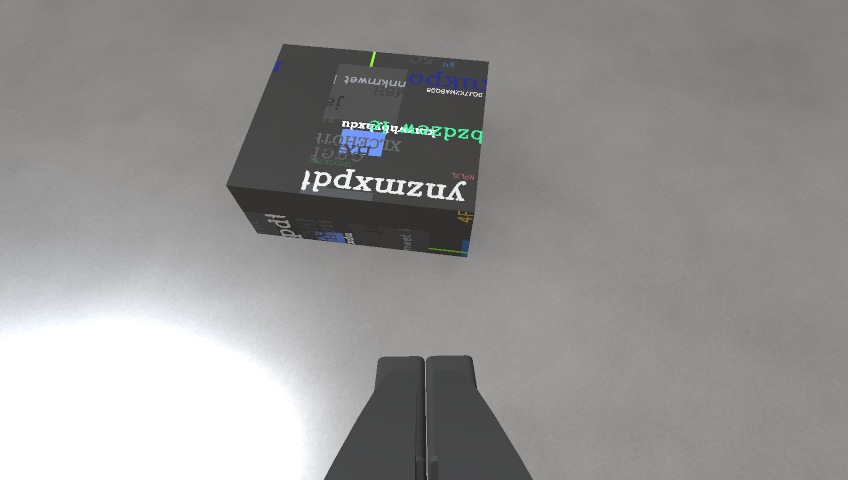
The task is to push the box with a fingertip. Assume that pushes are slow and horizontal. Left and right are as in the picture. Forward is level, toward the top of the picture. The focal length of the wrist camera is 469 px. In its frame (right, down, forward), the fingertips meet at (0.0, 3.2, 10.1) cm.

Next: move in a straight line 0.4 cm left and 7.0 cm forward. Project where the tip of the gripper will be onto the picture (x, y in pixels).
(409, 134)

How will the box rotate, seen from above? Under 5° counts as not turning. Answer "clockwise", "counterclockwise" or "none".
counterclockwise

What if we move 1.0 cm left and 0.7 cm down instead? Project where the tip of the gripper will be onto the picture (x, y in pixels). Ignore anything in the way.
(380, 394)
